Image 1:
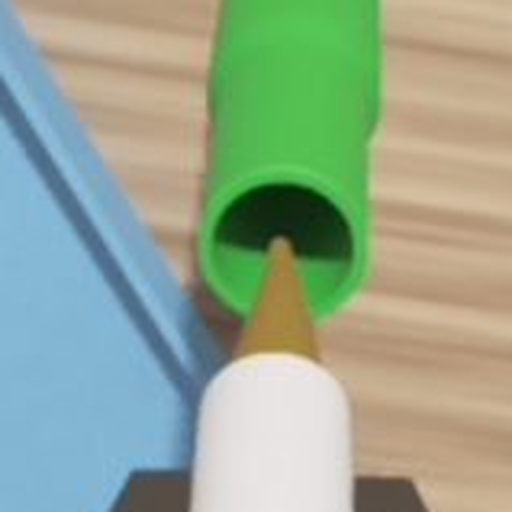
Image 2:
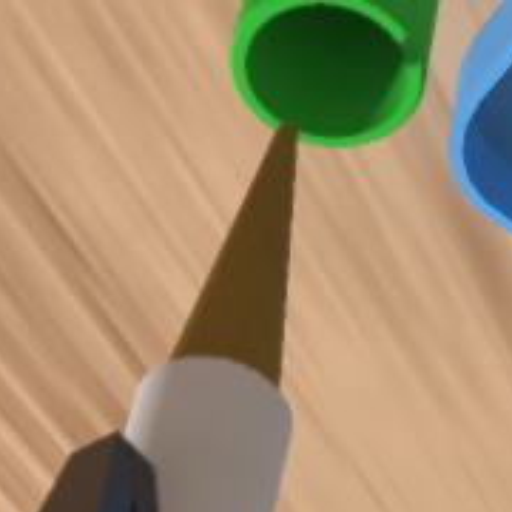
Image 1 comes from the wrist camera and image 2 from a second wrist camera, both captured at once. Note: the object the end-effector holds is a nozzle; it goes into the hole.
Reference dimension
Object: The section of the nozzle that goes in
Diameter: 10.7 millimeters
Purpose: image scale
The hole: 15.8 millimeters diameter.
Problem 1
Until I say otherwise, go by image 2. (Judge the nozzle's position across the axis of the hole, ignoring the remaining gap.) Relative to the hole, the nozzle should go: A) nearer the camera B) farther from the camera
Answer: A

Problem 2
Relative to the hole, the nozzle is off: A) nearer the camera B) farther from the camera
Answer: B

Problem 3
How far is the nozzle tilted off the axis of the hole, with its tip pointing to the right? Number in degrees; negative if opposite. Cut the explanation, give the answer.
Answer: +1

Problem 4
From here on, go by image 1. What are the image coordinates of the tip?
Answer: [280, 247]

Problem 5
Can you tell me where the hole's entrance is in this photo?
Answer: [282, 249]

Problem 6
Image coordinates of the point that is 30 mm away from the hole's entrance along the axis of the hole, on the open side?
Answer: [272, 390]

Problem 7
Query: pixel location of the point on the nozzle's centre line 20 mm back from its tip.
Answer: [277, 338]

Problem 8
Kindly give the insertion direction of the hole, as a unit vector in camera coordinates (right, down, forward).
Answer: [0.02, -0.62, 0.78]

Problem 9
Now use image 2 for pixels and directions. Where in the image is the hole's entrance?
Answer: [326, 73]

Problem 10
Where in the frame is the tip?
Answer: [287, 132]

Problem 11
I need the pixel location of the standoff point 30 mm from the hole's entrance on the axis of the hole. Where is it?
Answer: [278, 301]

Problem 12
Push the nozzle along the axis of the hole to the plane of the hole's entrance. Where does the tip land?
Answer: [297, 86]

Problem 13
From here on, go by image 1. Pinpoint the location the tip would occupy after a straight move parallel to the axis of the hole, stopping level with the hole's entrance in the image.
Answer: [282, 220]
